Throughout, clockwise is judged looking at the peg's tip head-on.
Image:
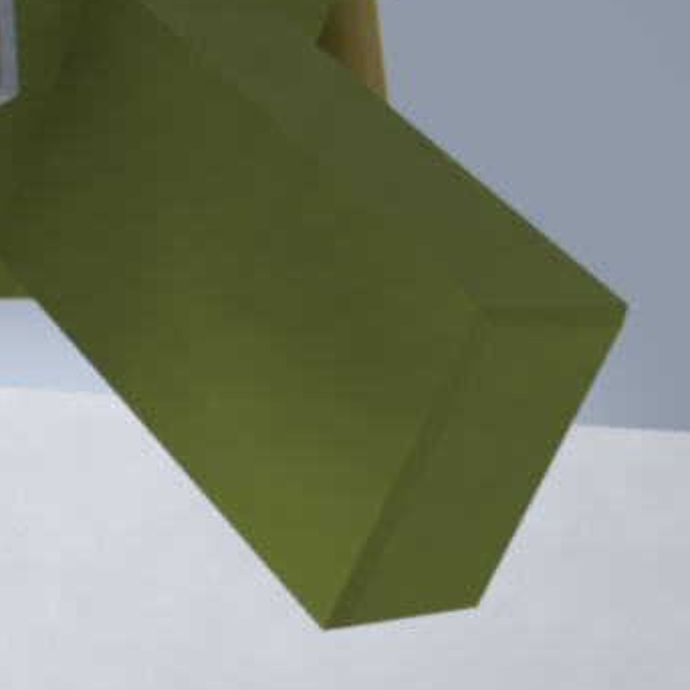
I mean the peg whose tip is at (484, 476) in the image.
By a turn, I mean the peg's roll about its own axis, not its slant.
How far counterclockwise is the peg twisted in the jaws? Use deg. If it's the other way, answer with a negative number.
11
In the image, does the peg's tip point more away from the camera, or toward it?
toward
